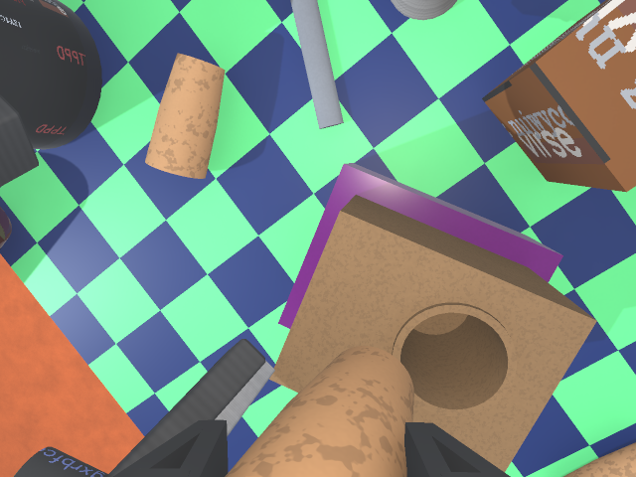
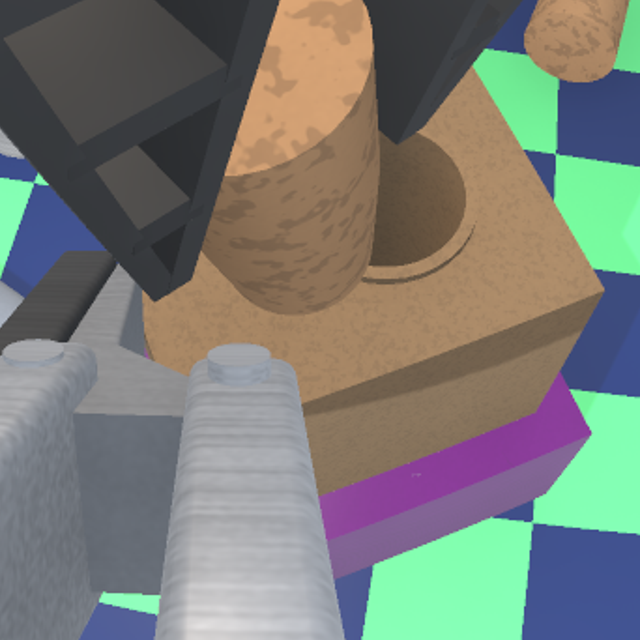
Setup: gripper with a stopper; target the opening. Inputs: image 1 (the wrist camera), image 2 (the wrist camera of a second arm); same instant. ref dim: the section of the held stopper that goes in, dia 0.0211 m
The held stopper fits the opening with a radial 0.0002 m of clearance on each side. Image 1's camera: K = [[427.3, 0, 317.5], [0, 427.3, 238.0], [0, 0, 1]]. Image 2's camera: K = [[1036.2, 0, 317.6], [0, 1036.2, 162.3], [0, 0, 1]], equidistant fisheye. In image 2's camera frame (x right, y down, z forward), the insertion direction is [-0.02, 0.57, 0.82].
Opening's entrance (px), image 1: (453, 362)
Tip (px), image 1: (369, 387)
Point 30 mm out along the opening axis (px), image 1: (484, 460)
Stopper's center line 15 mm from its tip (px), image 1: (348, 433)
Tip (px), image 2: (297, 244)
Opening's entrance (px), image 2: (382, 192)
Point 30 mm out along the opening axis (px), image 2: (403, 36)
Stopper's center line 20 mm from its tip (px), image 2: (270, 164)
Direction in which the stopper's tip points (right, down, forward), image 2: [0.11, 0.45, 0.88]
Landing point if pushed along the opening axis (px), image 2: (296, 282)
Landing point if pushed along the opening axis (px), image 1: (371, 365)
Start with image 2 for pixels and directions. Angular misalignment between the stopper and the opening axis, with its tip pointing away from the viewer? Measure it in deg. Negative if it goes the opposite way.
8
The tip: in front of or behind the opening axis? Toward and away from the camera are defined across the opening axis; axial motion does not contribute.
In front
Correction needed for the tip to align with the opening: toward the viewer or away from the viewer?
Away
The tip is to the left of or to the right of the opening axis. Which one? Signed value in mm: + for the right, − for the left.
-9.7
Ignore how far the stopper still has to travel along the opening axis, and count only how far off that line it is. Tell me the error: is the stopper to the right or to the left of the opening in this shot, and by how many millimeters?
To the left, 9.7 millimeters
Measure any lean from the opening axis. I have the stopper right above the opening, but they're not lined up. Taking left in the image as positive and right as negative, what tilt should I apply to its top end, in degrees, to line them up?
-7°
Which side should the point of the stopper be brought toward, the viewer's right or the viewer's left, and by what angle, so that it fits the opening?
The viewer's left, 7°
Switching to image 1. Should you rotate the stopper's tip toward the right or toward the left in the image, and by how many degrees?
Toward the left, 11°
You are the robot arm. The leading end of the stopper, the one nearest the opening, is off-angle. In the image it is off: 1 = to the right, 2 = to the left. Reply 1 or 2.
1
